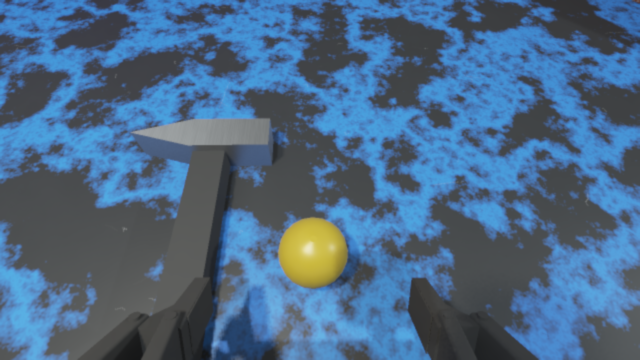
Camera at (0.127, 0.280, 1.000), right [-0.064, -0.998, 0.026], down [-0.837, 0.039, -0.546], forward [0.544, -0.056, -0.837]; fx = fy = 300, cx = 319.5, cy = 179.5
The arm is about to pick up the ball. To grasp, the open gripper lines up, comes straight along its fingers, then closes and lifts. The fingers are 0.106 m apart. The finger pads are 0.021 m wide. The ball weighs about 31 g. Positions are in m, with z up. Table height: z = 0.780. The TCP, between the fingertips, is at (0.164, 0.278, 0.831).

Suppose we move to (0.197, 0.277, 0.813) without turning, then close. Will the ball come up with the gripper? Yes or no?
Yes

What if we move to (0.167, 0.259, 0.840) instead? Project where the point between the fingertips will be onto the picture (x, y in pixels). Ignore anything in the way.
(348, 282)

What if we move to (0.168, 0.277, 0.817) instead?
(313, 293)
